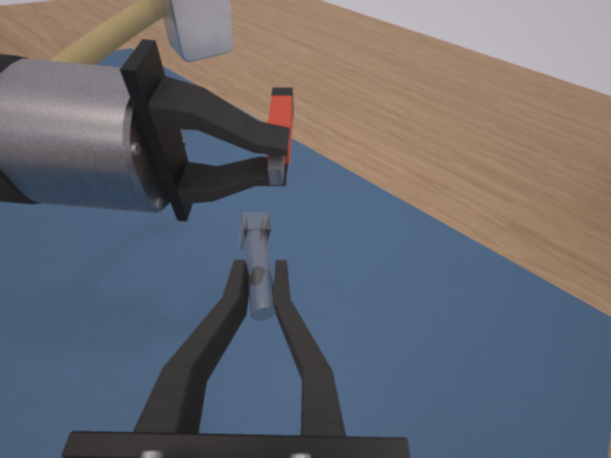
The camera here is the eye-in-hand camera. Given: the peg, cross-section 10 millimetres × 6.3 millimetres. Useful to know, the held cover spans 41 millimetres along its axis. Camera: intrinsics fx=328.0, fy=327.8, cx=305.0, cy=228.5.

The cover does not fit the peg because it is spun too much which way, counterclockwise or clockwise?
clockwise
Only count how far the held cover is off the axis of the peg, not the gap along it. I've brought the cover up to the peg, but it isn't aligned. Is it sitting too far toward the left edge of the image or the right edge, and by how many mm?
The left edge, 7 mm
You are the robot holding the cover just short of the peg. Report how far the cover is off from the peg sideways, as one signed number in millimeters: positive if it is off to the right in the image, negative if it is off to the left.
-7 mm
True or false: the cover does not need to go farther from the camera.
True
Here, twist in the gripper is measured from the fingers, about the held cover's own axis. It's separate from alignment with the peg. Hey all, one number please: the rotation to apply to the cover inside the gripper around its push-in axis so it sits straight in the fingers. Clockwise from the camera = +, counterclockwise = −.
-17°
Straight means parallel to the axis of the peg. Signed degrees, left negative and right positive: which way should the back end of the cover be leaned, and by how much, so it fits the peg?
-12°
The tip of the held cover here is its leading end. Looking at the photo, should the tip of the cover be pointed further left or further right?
It should be pointed further right.
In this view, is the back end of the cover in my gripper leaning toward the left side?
No
